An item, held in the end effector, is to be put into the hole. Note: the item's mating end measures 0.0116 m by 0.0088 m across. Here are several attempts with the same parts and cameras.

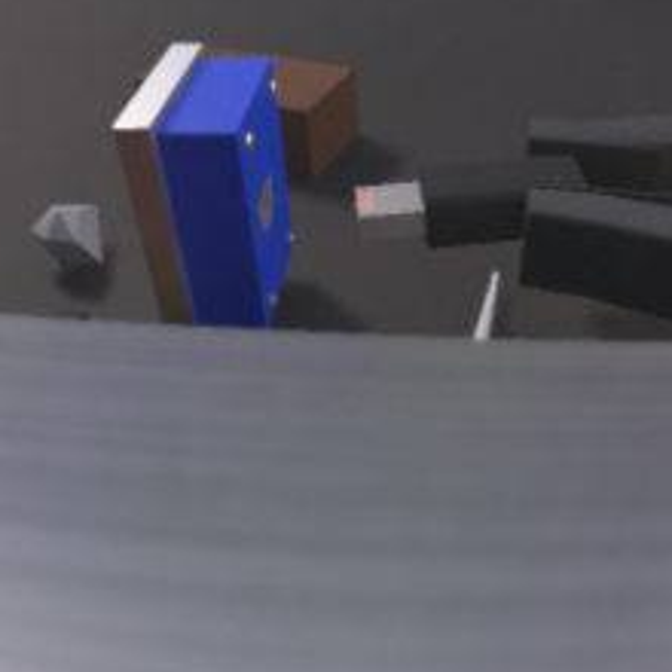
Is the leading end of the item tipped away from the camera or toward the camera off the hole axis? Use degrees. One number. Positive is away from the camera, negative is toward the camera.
-8
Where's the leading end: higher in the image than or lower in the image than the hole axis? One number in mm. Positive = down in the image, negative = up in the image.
1.9
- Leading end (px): (357, 213)
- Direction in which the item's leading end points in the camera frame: [-0.99, 0.10, 0.11]
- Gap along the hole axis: 21.4 mm

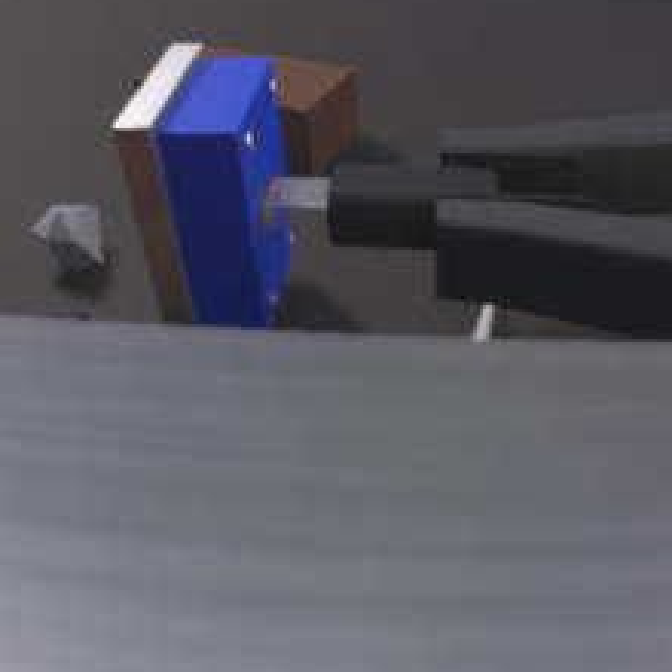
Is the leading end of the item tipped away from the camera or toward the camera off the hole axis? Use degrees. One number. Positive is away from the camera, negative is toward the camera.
0
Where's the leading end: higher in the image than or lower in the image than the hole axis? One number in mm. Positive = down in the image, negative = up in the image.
0.0
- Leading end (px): (268, 202)
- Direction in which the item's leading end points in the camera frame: [-0.97, -0.04, 0.23]
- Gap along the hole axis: 0.6 mm

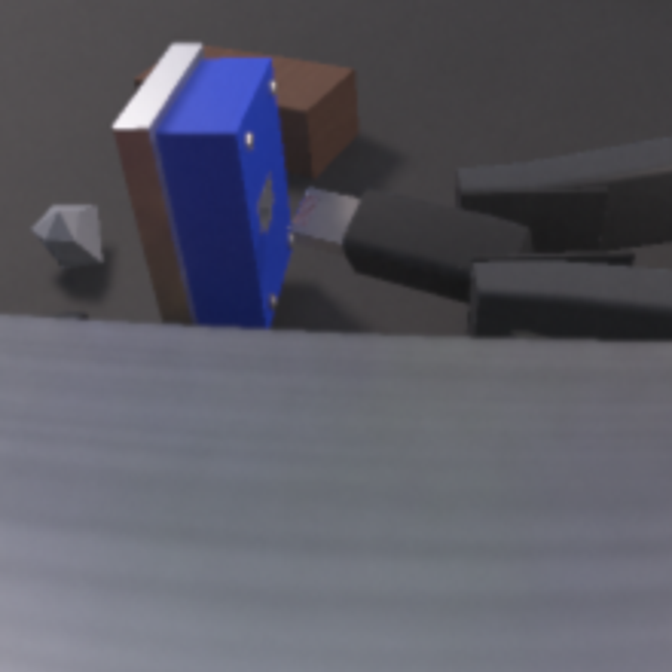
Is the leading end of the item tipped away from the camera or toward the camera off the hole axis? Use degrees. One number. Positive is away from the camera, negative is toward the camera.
17
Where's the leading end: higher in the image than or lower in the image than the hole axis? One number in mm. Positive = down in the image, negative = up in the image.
2.7
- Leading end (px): (302, 215)
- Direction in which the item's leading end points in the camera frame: [-0.84, -0.23, 0.49]
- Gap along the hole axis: 9.0 mm

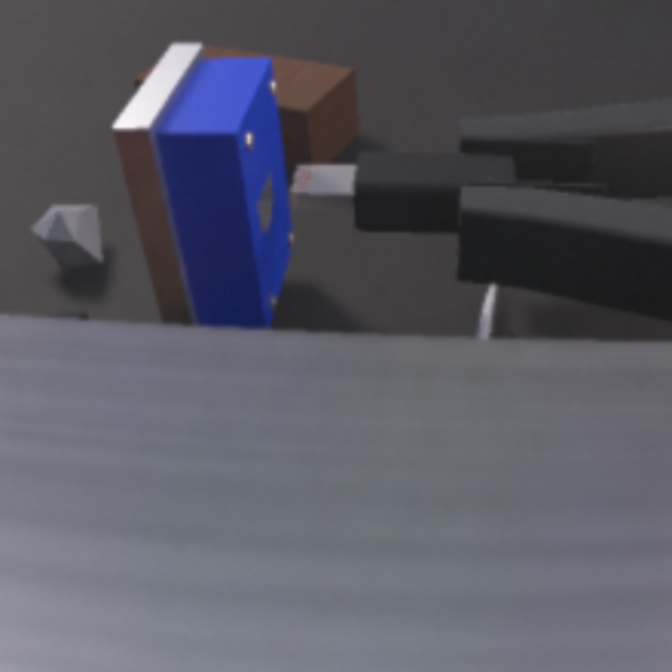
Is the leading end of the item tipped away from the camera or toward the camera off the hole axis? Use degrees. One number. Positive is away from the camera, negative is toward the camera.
-1
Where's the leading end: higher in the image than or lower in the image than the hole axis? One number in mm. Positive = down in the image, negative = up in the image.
-3.4
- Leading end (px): (295, 189)
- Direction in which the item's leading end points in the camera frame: [-0.98, -0.03, 0.21]
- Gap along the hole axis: 5.3 mm

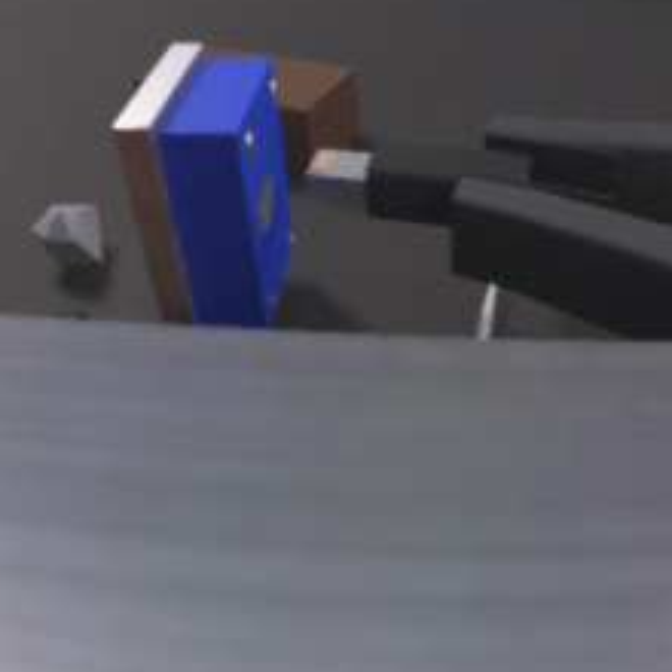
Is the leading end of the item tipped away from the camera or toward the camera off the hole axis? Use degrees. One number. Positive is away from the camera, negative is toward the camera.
7
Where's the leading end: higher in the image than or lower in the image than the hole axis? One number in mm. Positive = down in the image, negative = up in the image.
-7.5
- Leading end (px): (313, 172)
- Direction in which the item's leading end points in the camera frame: [-0.93, -0.12, 0.34]
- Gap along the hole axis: 9.0 mm

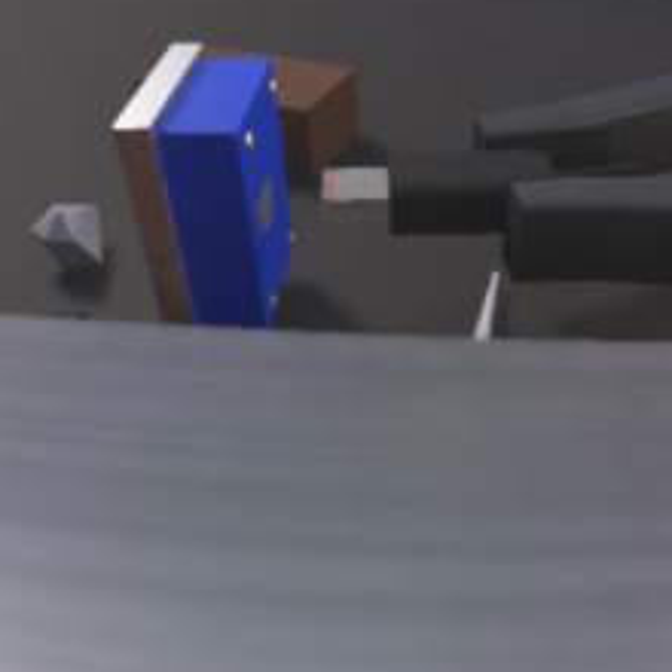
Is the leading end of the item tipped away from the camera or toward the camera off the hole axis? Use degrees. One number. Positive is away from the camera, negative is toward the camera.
-6
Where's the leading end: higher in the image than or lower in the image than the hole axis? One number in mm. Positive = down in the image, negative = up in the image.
-2.0
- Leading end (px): (323, 195)
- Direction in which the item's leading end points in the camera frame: [-0.99, 0.02, 0.14]
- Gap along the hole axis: 13.5 mm

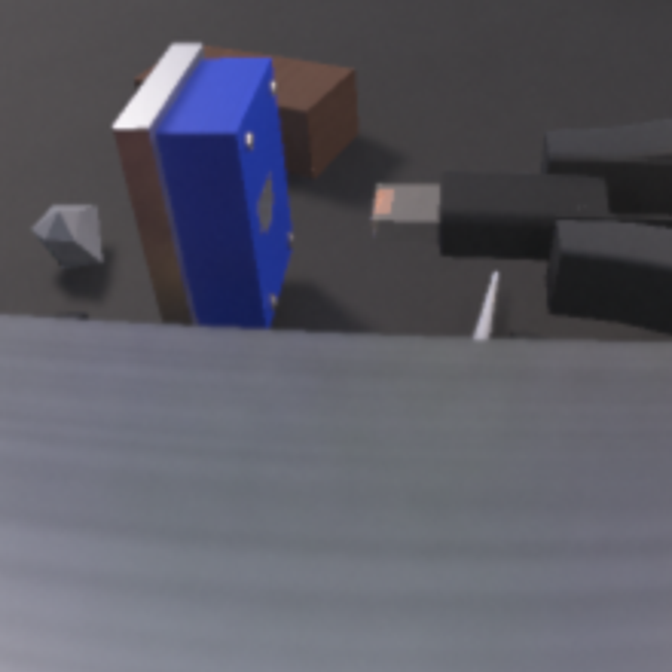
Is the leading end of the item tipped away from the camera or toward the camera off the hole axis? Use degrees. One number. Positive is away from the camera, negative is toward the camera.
3
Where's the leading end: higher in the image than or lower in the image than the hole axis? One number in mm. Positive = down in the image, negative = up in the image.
1.3
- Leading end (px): (375, 211)
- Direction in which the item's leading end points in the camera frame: [-0.96, -0.04, 0.27]
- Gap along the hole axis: 25.5 mm

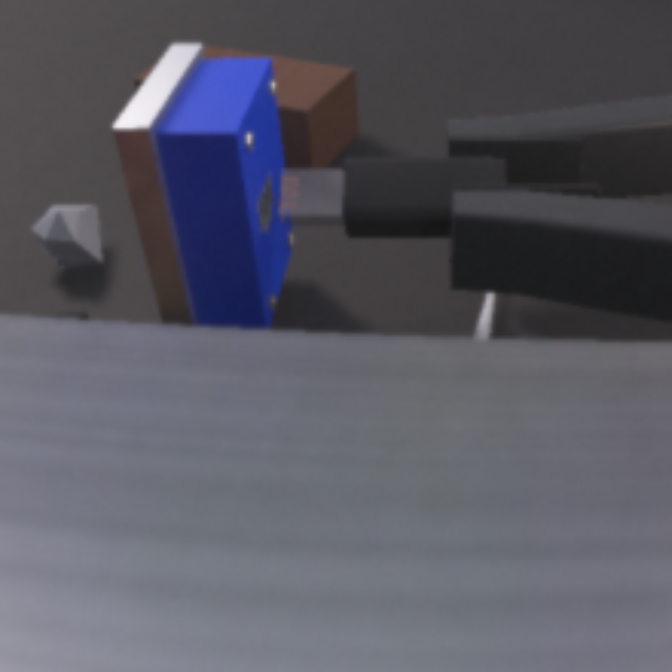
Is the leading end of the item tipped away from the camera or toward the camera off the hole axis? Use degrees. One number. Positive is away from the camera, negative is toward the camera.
-3
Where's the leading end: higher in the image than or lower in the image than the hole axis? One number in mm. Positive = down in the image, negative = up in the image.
-1.2
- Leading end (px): (282, 198)
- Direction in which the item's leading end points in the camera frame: [-0.98, 0.00, 0.19]
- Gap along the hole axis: 3.1 mm
